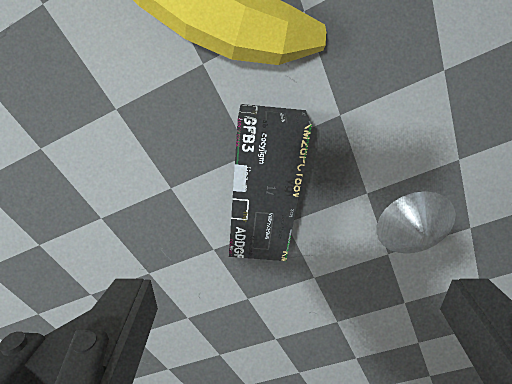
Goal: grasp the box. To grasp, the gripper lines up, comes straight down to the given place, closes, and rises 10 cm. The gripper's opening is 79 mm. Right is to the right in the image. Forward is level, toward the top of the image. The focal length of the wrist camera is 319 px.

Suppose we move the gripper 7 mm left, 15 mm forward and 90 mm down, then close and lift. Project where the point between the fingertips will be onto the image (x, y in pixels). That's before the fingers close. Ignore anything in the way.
[268, 129]

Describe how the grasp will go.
It's held firmly, and lifts cleanly.

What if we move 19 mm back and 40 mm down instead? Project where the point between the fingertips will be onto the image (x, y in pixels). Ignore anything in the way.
[285, 249]

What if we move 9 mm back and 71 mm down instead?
[282, 192]

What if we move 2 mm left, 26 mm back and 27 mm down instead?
[282, 286]

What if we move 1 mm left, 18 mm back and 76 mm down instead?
[278, 201]

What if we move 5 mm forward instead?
[300, 280]

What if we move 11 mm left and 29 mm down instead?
[259, 229]
